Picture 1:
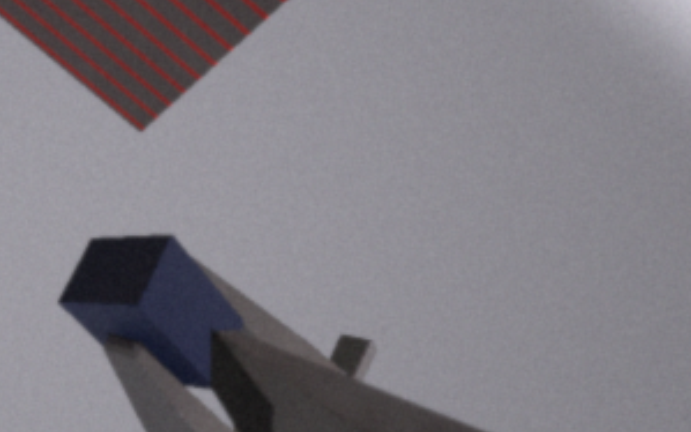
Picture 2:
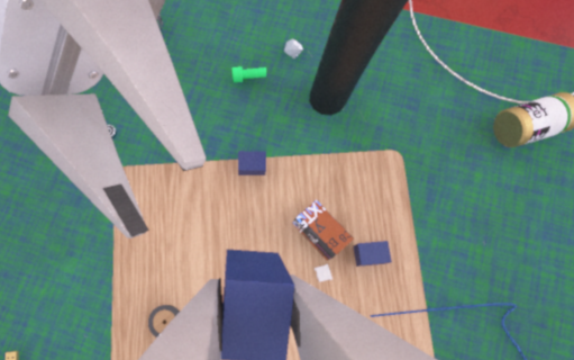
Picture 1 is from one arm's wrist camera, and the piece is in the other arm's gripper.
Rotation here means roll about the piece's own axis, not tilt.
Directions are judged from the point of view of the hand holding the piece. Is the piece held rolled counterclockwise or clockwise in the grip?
clockwise
